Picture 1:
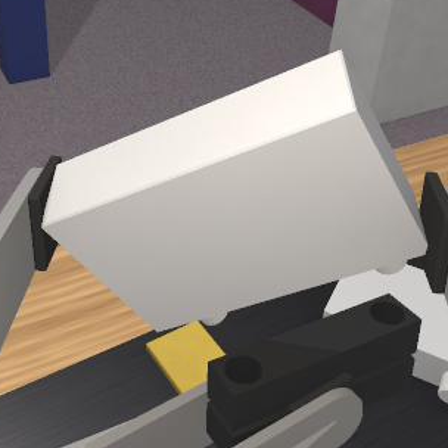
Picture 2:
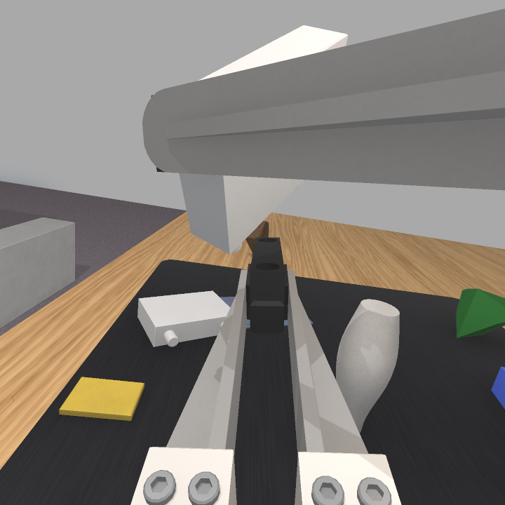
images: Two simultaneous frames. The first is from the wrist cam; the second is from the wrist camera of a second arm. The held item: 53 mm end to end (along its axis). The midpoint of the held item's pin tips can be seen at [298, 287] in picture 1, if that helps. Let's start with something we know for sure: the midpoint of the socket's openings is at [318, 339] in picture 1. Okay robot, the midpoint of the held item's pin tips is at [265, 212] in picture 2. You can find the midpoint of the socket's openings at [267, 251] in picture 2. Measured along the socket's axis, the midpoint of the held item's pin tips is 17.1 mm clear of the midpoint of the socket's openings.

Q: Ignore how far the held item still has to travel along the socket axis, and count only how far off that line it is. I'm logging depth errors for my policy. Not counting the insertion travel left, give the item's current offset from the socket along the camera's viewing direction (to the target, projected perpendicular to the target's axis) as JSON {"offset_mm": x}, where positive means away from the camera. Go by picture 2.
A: {"offset_mm": -6.5}
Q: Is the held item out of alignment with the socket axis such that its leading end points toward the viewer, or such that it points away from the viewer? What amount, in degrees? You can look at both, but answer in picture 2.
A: away, 34°
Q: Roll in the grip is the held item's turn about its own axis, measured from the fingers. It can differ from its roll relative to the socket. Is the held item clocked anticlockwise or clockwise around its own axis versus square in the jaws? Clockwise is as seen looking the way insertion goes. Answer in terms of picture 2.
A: anticlockwise
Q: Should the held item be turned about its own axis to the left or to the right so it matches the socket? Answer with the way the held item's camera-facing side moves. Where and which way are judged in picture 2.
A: right
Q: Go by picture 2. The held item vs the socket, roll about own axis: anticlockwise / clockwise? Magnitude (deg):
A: clockwise, 33°
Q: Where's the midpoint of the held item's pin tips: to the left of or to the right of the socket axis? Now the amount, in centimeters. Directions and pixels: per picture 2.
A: left, 0.10 cm
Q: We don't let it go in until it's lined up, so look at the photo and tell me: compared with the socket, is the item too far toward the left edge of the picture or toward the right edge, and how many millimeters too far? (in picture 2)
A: Toward the left edge, 1.0 mm
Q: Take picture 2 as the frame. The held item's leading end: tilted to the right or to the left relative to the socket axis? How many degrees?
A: left, 1°
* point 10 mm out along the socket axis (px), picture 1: [322, 306]
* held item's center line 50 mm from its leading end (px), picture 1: [193, 152]
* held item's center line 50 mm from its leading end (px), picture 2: [269, 74]
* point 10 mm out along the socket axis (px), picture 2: [267, 227]
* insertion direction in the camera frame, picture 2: [0.01, 0.97, 0.25]
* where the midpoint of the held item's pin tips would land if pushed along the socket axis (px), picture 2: [264, 255]
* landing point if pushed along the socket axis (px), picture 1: [293, 346]
